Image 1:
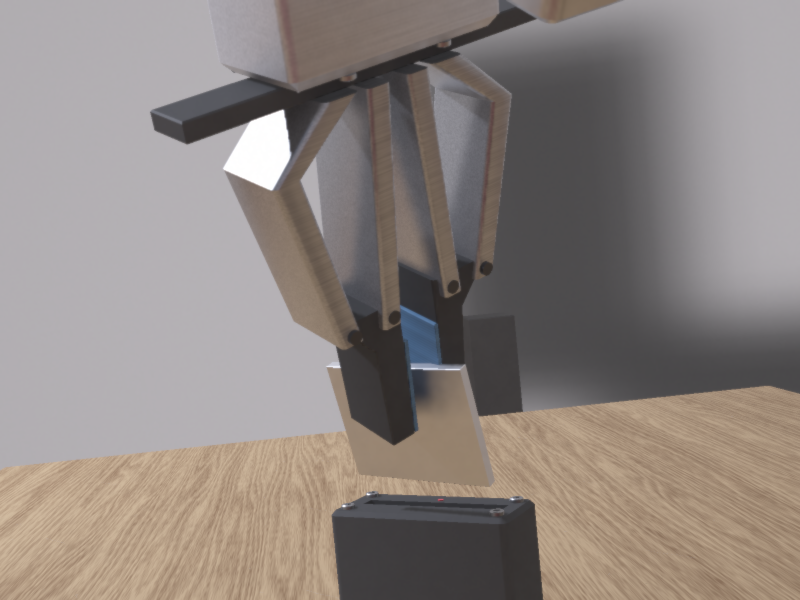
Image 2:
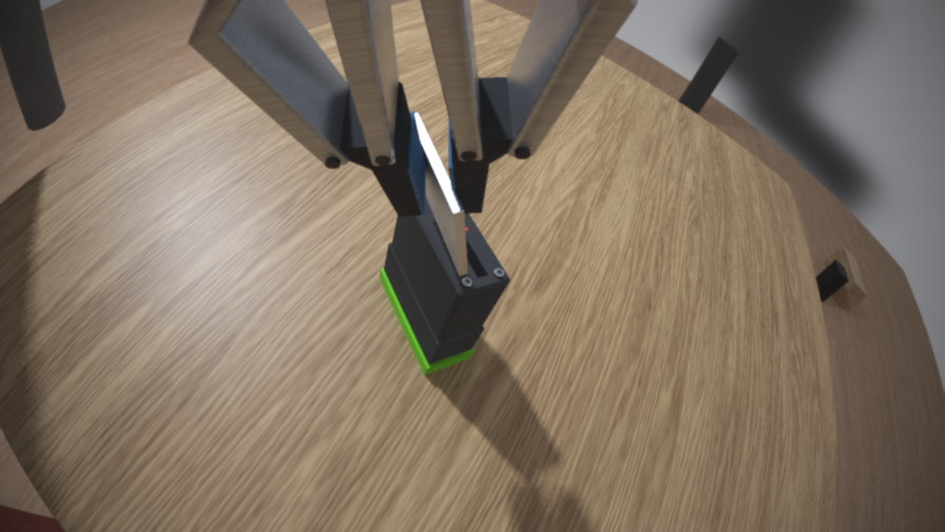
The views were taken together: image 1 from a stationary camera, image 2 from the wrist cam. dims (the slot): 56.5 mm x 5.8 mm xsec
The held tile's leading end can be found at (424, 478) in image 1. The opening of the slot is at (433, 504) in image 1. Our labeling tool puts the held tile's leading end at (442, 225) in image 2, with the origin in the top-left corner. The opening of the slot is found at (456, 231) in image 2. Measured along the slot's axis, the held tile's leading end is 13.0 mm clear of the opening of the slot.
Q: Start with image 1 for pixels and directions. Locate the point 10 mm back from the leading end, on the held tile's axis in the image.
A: (417, 453)

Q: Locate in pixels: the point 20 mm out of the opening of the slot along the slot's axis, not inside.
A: (428, 450)

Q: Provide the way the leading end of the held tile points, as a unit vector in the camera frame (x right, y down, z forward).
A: [0.25, 0.91, 0.33]

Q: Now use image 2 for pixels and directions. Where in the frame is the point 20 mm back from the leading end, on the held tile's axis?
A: (438, 197)

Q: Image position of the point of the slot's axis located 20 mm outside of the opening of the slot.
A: (467, 203)

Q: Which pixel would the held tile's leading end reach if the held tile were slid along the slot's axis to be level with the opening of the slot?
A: (436, 243)

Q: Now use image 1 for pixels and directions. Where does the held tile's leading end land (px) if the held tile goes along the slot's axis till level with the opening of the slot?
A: (427, 514)

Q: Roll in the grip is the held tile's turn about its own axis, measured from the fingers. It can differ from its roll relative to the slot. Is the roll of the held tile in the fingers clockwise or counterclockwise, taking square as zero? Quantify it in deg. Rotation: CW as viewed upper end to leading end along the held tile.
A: 19.5° counterclockwise

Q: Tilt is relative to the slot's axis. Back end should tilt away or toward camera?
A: away

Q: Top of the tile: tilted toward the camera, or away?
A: Toward

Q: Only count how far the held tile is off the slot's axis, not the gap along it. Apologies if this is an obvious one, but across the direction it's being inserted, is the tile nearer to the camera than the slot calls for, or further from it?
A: nearer

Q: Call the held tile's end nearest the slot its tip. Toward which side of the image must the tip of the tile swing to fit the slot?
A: Left

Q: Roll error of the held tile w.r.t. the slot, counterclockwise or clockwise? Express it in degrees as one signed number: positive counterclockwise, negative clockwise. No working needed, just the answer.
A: -6.0

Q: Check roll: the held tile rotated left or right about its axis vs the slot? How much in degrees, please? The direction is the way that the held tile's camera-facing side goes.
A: 6.0° left

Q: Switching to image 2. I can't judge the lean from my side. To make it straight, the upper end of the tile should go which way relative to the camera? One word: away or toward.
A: away

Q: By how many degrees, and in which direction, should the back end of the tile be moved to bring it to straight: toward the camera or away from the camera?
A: 12.8°, away from the camera
